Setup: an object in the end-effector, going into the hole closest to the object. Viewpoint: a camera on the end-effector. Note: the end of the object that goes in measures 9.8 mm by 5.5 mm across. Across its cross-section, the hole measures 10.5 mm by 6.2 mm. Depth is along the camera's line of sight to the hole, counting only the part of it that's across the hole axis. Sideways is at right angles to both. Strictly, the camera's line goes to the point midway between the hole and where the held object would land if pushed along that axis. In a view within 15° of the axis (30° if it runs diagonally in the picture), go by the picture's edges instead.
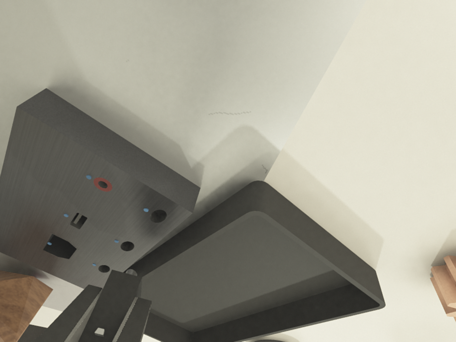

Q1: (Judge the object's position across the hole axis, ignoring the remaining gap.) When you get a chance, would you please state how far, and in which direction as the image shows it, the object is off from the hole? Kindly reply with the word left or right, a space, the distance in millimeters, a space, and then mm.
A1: right 7.6 mm
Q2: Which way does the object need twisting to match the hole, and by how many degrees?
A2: Clockwise, 24°
